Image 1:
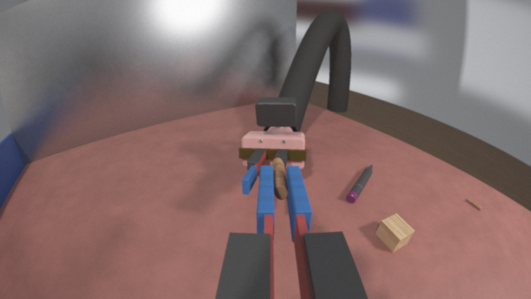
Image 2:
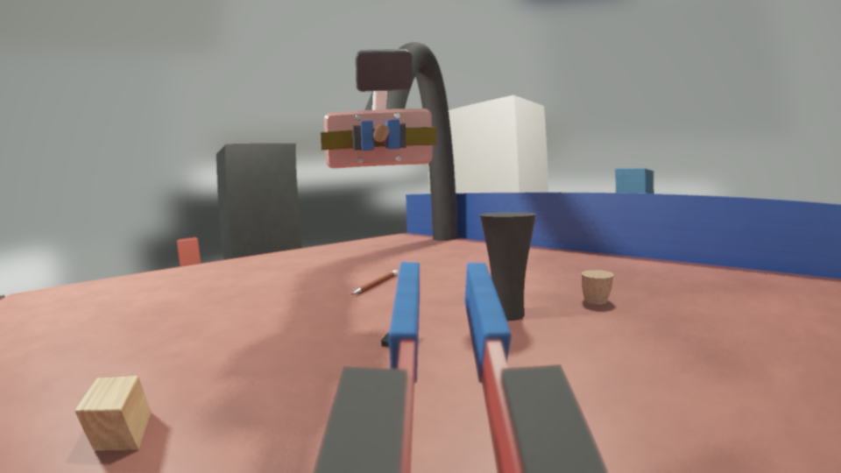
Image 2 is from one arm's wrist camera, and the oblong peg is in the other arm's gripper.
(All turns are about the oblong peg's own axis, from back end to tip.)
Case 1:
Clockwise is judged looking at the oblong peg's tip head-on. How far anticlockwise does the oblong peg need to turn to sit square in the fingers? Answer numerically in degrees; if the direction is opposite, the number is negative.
25
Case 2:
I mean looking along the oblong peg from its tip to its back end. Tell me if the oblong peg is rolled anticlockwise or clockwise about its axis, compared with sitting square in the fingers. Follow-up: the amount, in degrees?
25 degrees clockwise
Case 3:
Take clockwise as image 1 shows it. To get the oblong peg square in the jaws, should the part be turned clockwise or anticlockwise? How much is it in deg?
25 degrees clockwise
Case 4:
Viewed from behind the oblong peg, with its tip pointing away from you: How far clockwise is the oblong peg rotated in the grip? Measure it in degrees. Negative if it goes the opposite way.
-25
